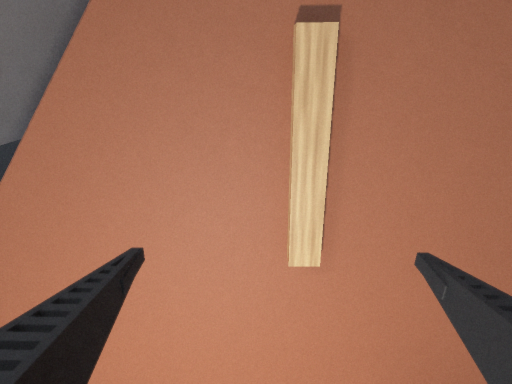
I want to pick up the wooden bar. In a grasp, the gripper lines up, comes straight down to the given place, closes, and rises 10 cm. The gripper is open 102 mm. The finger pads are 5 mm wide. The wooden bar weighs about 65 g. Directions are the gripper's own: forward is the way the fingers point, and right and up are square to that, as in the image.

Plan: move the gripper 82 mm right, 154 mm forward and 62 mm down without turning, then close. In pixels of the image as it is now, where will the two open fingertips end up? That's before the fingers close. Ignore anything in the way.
[299, 218] and [411, 220]

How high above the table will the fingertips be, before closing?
10 mm

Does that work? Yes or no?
No

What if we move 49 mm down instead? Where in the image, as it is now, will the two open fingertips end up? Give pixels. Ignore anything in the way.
[157, 349] and [391, 352]

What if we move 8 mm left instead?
[122, 253] and [393, 258]

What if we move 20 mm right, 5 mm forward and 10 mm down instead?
[202, 268] and [453, 273]

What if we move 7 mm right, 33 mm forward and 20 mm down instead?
[184, 251] and [389, 254]
